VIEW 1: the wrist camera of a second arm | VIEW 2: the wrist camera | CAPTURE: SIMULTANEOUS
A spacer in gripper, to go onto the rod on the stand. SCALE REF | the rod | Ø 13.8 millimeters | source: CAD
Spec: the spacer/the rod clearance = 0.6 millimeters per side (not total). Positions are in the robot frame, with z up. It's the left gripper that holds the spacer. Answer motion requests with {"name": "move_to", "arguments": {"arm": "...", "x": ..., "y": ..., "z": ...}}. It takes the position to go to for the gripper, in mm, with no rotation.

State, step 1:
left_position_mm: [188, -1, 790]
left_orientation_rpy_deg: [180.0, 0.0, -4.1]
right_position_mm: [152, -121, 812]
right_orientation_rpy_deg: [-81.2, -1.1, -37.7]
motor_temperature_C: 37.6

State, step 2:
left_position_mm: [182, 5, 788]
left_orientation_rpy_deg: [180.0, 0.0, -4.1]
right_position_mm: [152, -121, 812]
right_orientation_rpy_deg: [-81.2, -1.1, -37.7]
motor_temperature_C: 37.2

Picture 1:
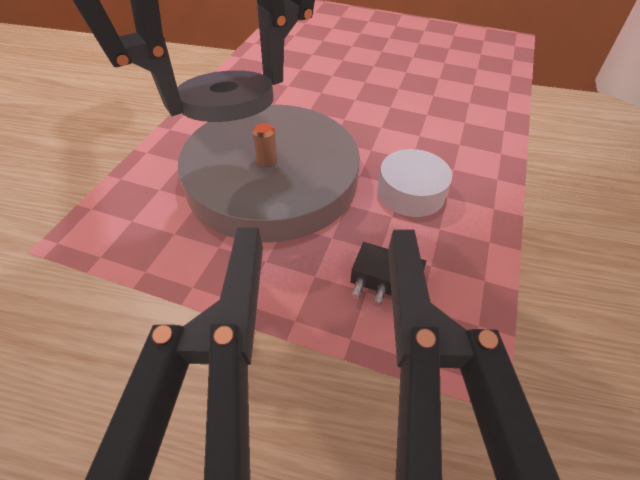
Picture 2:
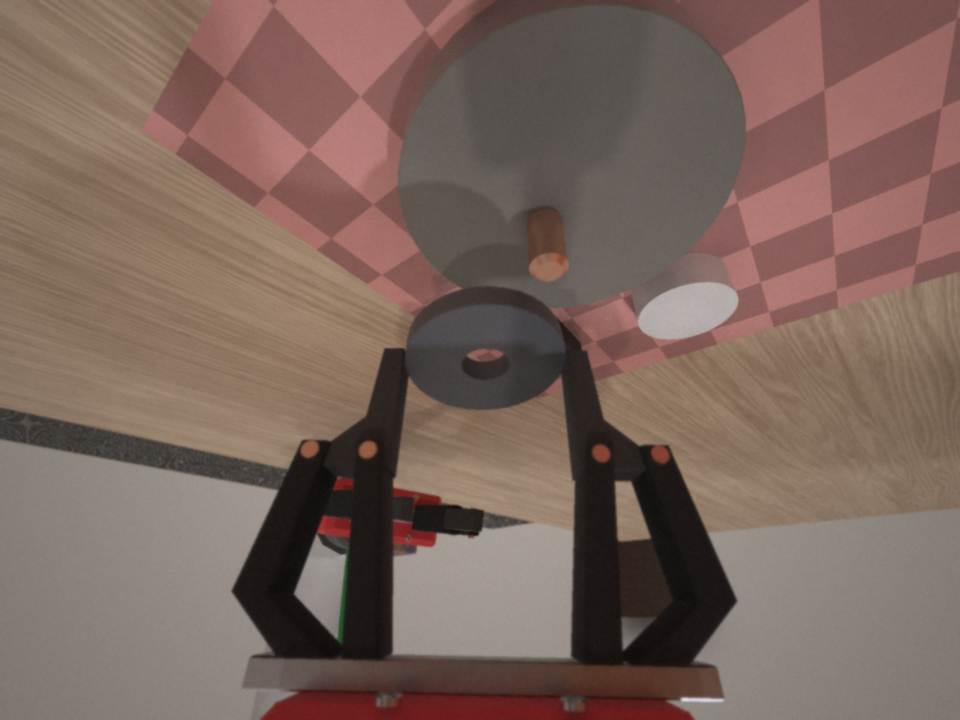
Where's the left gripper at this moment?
[182, 5, 788]
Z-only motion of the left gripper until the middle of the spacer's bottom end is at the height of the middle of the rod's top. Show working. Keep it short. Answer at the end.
Now at [182, 5, 788]
Move by [0, 0, -28]
x: 182 + 0 = 182
y: 5 + 0 = 5
z: 788 - 28 = 760
Answer: {"name": "move_to", "arguments": {"arm": "left", "x": 182, "y": 5, "z": 760}}
